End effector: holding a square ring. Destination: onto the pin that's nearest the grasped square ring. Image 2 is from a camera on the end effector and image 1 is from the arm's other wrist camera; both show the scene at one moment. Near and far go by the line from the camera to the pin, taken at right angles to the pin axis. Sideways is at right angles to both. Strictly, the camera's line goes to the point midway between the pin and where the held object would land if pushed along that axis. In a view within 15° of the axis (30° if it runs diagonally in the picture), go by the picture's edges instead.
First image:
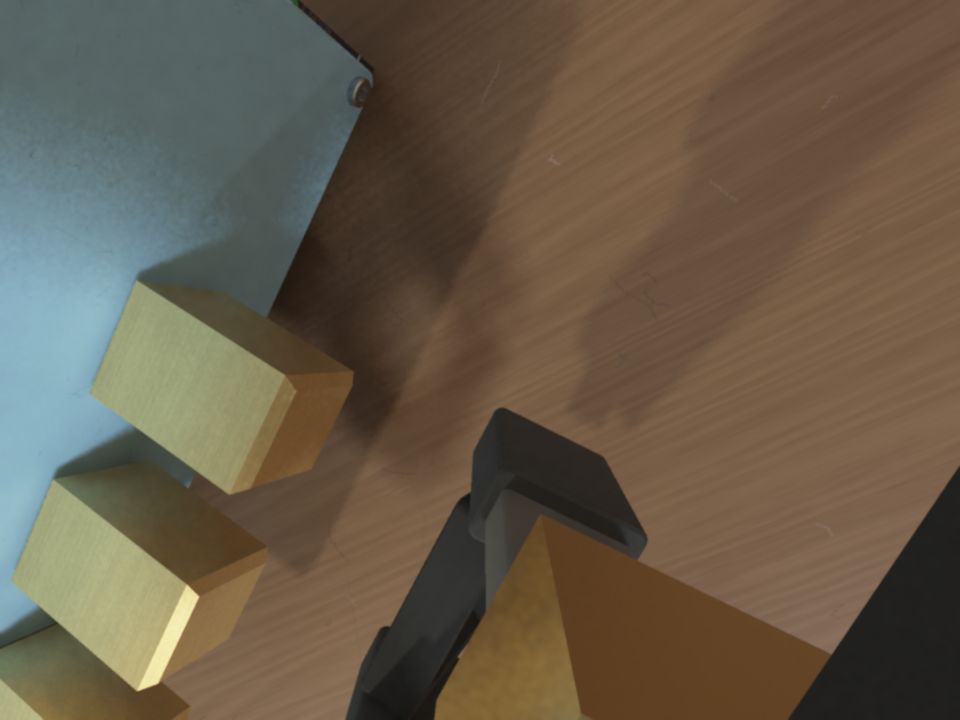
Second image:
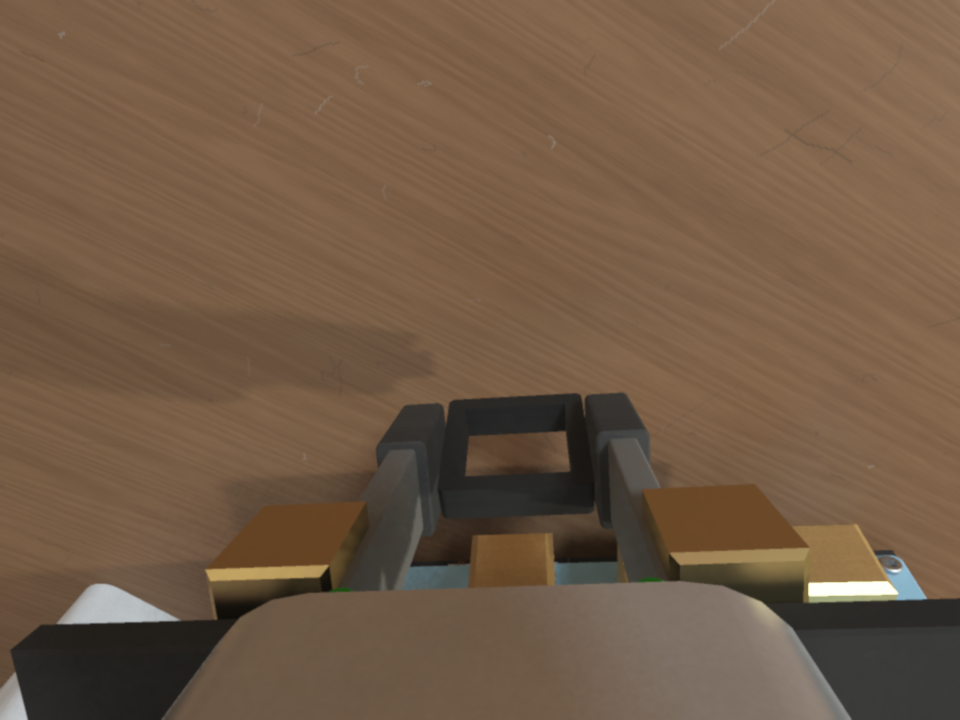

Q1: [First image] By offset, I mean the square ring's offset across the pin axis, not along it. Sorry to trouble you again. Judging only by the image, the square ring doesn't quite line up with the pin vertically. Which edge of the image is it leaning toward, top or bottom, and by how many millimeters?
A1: Bottom, 4 mm

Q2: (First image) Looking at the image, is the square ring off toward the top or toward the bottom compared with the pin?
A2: It's off toward the bottom of the image.
